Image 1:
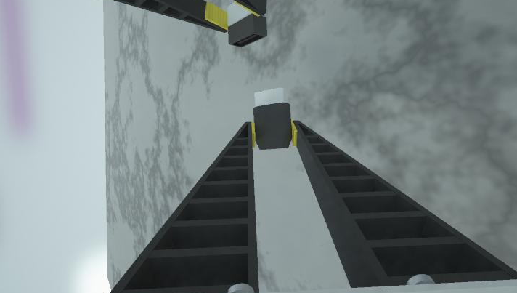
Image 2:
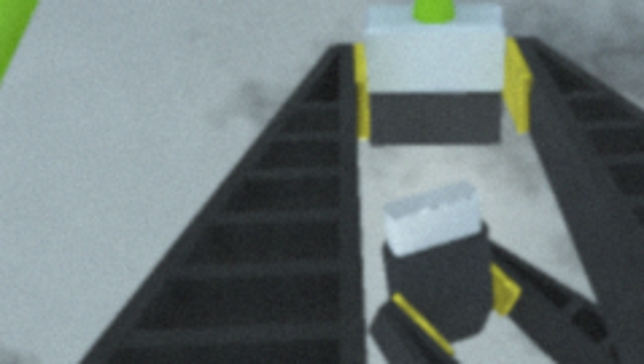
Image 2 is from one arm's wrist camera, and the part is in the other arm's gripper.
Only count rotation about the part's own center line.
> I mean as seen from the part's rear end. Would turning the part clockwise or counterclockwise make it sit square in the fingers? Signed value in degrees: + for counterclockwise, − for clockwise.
-29
